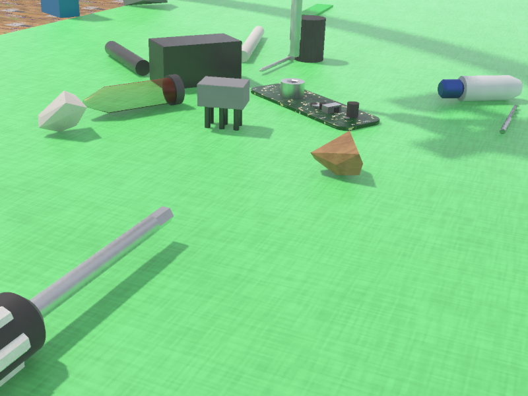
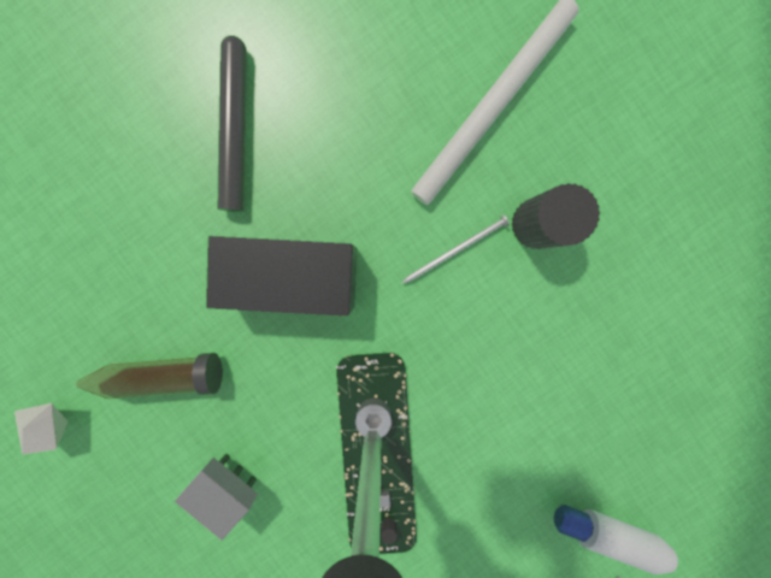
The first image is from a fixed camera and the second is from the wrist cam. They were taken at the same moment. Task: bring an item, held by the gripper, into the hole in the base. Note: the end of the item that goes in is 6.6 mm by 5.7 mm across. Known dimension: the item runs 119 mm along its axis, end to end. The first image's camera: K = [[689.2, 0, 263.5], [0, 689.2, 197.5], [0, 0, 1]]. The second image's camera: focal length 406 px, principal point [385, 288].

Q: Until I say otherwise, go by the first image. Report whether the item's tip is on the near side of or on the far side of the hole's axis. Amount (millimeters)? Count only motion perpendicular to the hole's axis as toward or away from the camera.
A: 0.1 mm to the far side

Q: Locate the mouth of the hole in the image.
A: [292, 81]

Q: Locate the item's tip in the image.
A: [294, 56]

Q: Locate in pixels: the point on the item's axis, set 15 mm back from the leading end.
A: [295, 31]

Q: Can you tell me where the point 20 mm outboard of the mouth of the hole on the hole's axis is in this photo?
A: [294, 48]

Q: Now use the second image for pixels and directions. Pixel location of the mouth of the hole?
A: [373, 422]

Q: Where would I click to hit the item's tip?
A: [372, 437]

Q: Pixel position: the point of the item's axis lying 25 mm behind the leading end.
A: [370, 469]

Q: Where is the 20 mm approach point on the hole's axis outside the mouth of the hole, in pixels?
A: [372, 442]

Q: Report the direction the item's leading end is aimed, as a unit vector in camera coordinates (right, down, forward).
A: [0.00, -0.06, 1.00]

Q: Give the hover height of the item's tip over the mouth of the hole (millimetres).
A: 15.6

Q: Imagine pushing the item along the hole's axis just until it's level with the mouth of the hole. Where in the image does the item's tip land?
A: [373, 422]

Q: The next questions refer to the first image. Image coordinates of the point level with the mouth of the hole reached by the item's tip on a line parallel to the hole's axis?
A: [292, 81]
